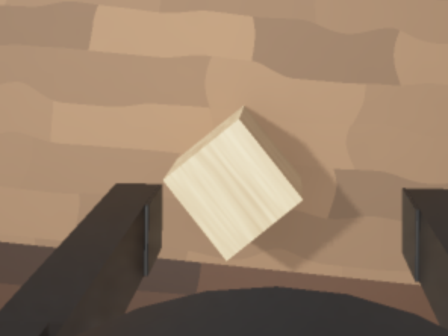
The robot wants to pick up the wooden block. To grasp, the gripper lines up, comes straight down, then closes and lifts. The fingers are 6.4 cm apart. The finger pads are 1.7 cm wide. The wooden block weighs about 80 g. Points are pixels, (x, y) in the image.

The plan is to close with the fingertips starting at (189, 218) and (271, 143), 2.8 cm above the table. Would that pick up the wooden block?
Yes
